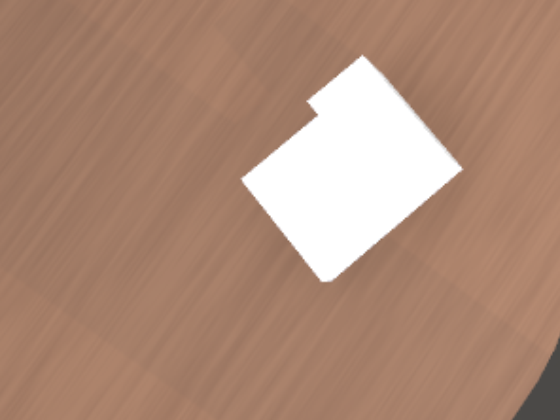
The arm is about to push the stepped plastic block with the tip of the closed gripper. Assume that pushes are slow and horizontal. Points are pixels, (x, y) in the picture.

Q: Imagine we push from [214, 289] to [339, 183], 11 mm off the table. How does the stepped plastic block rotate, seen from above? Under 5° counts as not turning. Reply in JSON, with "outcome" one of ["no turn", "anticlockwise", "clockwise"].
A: {"outcome": "no turn"}
